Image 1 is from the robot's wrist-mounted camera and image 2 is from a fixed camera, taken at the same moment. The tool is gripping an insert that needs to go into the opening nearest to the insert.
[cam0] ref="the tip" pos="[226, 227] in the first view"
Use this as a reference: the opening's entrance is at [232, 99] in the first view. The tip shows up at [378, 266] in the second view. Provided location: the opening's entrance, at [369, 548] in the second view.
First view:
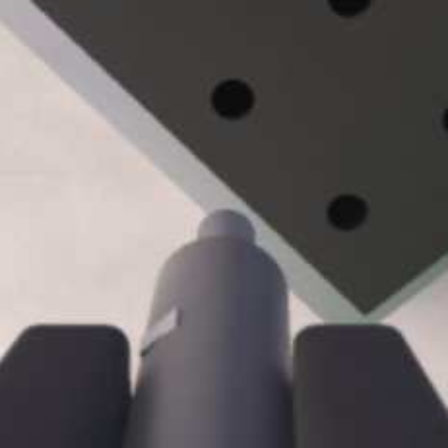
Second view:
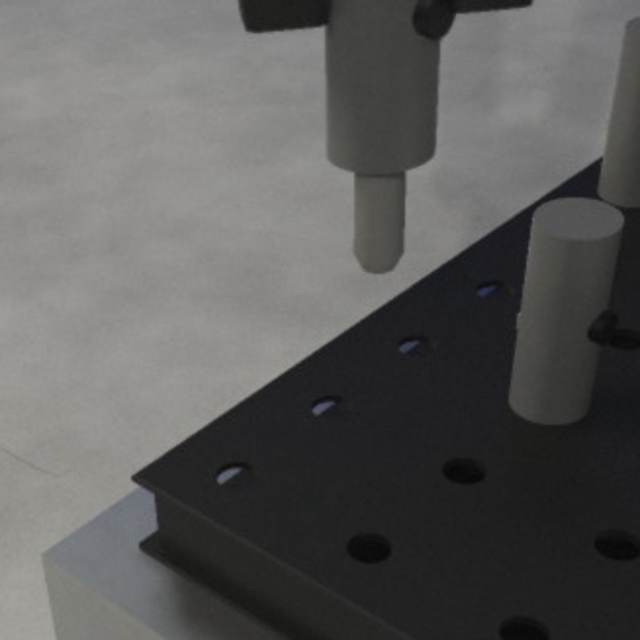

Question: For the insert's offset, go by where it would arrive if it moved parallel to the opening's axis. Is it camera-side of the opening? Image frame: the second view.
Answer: No.

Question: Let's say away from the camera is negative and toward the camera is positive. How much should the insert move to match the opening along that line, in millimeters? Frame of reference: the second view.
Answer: +3.1 mm

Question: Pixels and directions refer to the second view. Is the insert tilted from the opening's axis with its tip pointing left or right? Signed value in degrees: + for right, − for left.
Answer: 1.5
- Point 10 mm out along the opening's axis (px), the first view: [232, 122]
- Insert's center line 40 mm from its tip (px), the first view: [210, 435]
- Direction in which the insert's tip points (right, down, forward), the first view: [0.02, -0.36, 0.93]
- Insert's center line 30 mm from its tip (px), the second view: [382, 48]
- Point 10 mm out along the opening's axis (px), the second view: [371, 501]
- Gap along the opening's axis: 50.4 mm
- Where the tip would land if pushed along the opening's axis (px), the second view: [365, 534]
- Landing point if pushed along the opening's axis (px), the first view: [232, 81]
